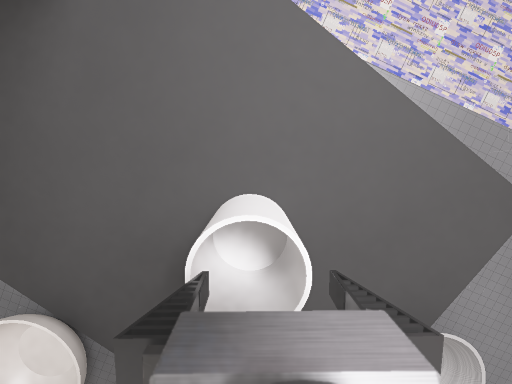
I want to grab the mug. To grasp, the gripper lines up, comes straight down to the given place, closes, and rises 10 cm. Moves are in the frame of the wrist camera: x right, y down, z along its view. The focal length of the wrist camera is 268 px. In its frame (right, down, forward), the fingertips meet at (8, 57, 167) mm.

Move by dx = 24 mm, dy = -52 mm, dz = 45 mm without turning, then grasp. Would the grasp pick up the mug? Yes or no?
No

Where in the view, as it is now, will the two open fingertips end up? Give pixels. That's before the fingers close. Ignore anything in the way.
(249, 197) and (344, 197)

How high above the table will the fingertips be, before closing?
60 mm

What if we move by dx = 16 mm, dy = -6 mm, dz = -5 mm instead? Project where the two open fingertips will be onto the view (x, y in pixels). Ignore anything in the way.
(233, 276) and (357, 275)

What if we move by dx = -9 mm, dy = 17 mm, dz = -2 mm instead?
(194, 312) and (315, 311)
